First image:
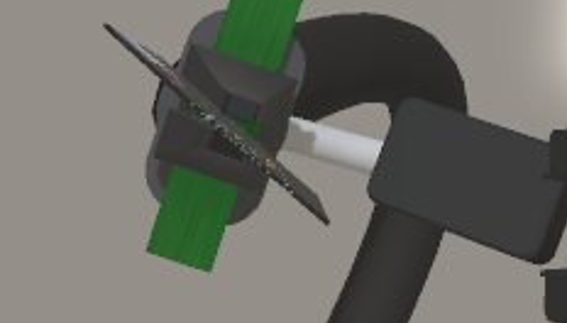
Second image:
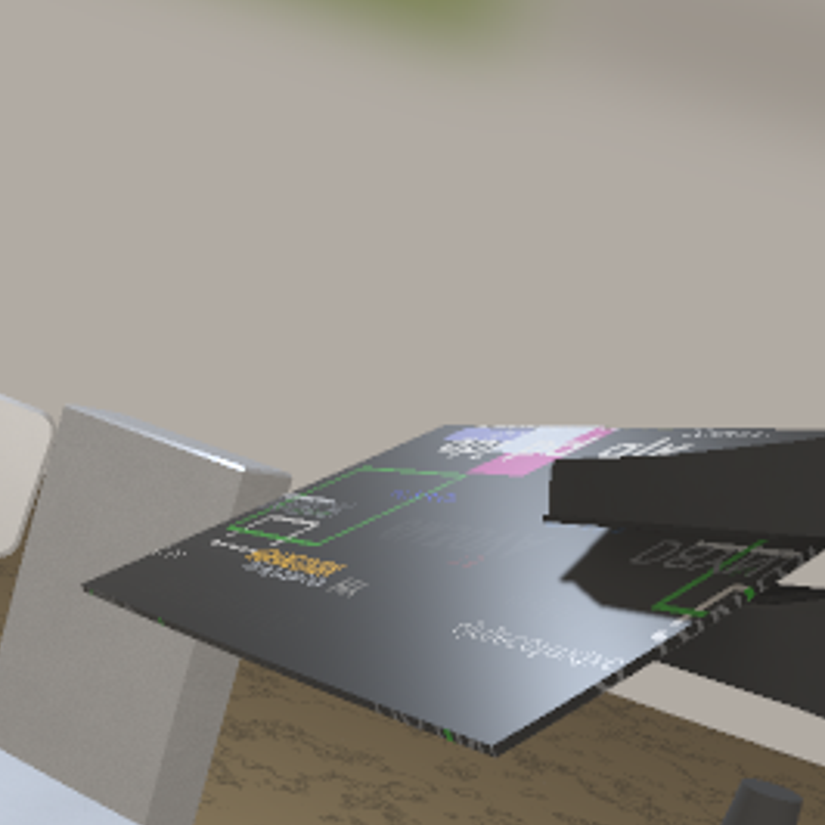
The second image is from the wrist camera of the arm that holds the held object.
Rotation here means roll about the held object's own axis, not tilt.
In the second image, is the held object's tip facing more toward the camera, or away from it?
Away

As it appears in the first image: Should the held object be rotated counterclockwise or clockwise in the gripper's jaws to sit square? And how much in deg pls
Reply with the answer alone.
Counterclockwise, 22 degrees
